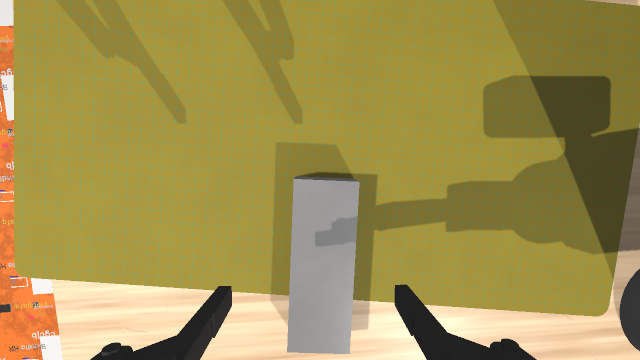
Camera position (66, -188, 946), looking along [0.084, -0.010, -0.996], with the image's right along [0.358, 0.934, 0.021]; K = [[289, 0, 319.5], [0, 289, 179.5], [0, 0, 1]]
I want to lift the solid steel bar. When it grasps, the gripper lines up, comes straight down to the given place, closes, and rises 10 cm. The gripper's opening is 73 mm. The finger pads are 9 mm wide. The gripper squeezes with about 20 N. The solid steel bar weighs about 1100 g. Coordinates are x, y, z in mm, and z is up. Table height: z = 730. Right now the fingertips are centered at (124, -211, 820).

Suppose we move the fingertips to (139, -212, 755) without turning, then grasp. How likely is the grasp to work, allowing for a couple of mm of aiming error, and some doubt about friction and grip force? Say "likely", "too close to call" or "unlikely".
too close to call
